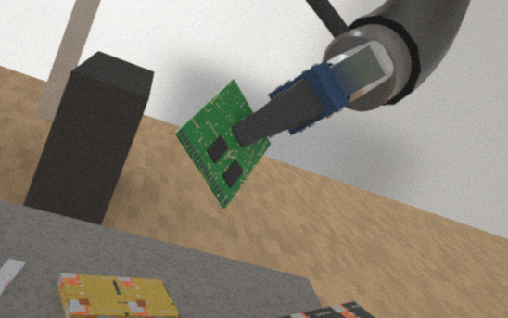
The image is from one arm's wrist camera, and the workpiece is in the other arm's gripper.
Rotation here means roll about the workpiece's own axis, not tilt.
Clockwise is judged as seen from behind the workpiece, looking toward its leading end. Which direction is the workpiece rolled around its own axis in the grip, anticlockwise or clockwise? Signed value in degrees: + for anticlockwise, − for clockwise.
10
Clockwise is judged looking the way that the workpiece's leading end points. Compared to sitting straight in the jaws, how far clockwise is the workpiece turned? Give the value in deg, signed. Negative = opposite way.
-10
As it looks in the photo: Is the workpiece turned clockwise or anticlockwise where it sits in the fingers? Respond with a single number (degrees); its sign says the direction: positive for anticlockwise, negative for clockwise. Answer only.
-10
